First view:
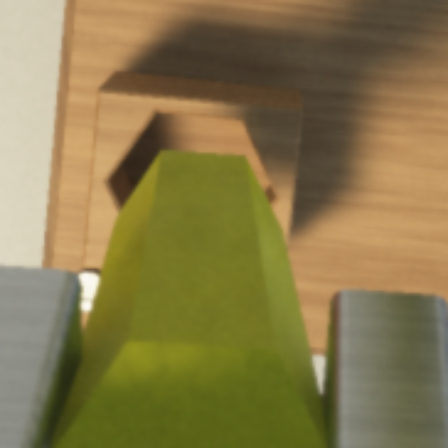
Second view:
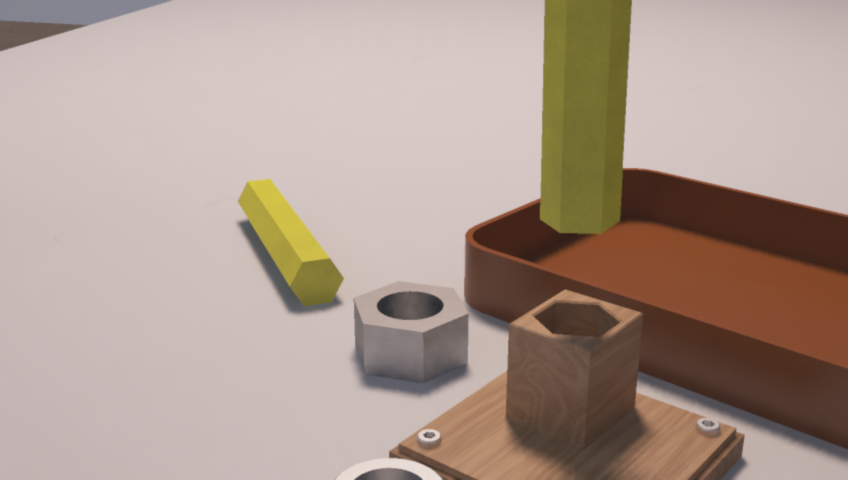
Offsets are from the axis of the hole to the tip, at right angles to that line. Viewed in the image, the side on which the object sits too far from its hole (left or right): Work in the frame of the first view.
Right
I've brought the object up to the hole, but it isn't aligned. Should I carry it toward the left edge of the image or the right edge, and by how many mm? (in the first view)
The left edge, 2.0 mm
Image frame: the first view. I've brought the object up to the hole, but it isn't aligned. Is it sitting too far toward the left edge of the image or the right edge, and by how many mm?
The right edge, 2.0 mm
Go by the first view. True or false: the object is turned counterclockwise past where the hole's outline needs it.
True
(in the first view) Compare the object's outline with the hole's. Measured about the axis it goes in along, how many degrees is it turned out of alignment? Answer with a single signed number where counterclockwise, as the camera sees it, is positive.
+2 degrees
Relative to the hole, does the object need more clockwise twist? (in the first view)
Yes.
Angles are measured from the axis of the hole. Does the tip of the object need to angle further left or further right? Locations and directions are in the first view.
Further right
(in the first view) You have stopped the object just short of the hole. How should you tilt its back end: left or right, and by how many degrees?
Left, 2°
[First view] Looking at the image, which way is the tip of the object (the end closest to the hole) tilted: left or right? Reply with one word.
left
